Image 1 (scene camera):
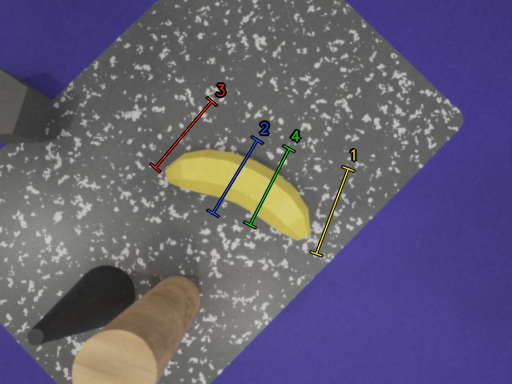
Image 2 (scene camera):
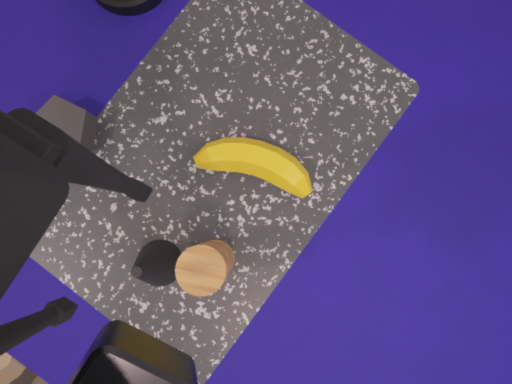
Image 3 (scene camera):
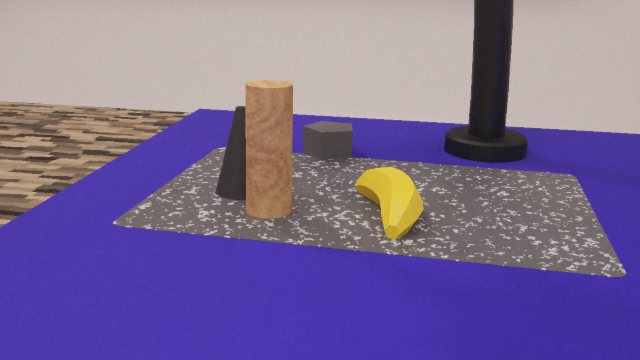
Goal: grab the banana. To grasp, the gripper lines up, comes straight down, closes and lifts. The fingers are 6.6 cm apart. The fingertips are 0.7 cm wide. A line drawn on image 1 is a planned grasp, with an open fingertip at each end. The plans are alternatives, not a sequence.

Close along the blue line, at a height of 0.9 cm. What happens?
It's held firmly, and lifts cleanly.

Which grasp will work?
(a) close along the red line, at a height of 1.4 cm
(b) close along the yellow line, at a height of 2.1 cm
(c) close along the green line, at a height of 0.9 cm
(c)
